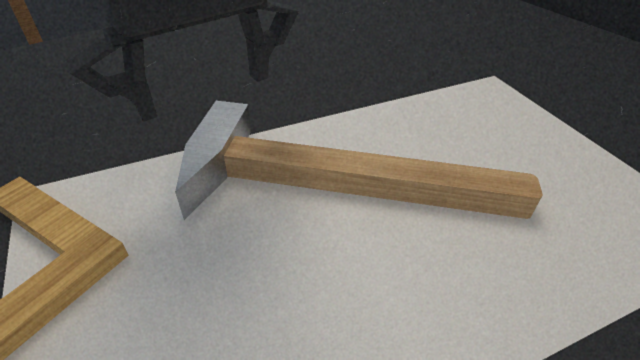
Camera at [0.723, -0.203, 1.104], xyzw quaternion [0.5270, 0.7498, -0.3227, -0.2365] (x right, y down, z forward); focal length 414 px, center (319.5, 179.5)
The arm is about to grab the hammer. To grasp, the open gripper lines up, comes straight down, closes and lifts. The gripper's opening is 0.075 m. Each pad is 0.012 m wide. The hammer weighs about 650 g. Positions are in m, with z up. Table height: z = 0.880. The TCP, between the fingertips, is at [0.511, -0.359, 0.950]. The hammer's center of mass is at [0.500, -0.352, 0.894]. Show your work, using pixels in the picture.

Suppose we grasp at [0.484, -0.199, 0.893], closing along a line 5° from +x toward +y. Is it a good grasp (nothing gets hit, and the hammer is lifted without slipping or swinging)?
Open fingertips: [424, 220] and [431, 153]
Their height above the table: 0.013 m
Way in: clear.
The fingers overlap it by 0.009 m from their tips.
Width at the pads: 0.025 m
Once gripped, the pads press on it head-on.
Weight: about 650 g
Center of mass: [233, 150], 0.154 m horizontally from the middle of where it's gripped
That's more twist than the pads can resist.
Answer: No.
